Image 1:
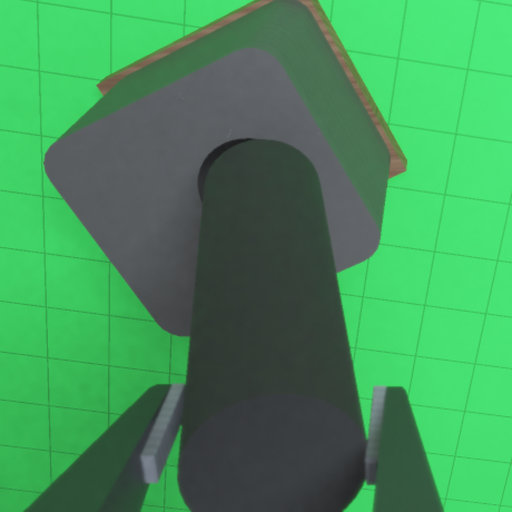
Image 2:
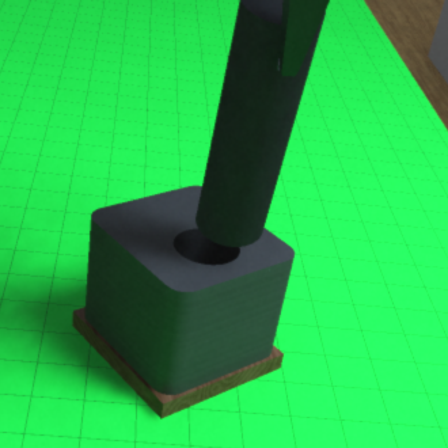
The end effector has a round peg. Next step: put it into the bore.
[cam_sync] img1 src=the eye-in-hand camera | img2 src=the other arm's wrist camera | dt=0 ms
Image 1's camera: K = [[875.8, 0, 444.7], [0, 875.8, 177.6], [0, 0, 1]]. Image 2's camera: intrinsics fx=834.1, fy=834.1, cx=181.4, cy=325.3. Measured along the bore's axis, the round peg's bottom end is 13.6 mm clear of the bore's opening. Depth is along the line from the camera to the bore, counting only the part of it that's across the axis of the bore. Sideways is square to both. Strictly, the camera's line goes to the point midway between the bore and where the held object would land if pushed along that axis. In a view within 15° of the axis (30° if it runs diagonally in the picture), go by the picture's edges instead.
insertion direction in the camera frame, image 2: [-0.12, 0.79, 0.60]
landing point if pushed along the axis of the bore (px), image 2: (224, 254)
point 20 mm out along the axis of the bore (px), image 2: (214, 199)
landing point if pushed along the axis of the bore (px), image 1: (273, 167)
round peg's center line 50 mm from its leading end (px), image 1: (268, 320)
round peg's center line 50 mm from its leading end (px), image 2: (257, 107)
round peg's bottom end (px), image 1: (263, 192)
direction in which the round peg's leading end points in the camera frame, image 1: [-0.20, -0.42, 0.88]
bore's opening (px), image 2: (206, 246)
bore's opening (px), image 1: (252, 188)
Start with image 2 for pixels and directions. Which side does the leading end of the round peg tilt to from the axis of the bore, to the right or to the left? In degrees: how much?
left, 3°
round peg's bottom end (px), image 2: (229, 223)
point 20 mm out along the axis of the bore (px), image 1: (234, 228)
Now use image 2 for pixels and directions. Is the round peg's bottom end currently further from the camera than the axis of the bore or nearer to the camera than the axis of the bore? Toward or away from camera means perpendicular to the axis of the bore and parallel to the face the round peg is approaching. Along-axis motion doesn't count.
nearer
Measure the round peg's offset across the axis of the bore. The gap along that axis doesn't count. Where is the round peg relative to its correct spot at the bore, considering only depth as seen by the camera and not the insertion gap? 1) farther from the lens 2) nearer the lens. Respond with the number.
2
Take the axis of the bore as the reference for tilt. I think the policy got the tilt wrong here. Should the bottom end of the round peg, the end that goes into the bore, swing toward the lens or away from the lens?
toward
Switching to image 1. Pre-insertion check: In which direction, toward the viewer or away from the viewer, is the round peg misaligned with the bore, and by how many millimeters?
Toward the viewer, 7 mm
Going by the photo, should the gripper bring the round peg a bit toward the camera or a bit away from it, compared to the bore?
A bit away from the camera, 7 mm.
